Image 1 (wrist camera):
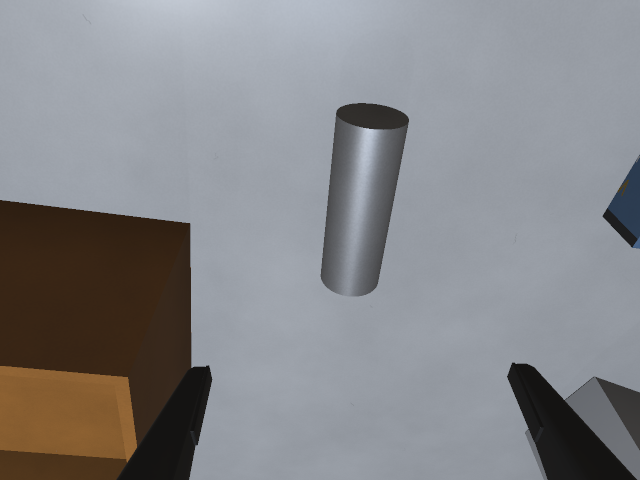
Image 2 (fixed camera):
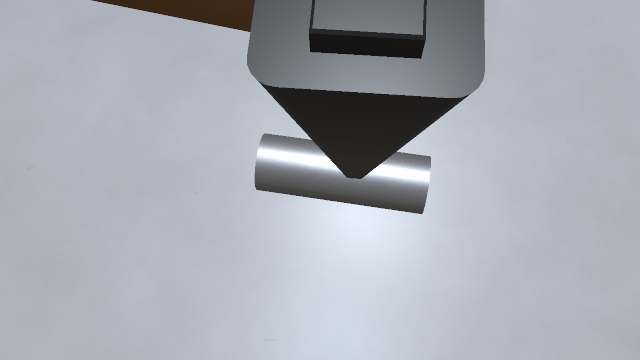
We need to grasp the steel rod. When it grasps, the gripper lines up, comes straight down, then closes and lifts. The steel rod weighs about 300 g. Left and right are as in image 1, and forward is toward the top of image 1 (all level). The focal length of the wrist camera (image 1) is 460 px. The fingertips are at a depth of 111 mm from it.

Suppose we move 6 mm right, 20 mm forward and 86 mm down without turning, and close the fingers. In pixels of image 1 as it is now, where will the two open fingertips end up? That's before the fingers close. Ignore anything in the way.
[262, 147] and [456, 146]

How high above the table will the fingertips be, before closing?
12 mm

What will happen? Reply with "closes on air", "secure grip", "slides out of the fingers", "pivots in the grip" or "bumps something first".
secure grip

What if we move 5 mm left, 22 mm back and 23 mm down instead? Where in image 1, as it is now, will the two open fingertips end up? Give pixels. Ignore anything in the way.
[218, 357] and [451, 355]

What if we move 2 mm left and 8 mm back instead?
[207, 392] and [494, 389]
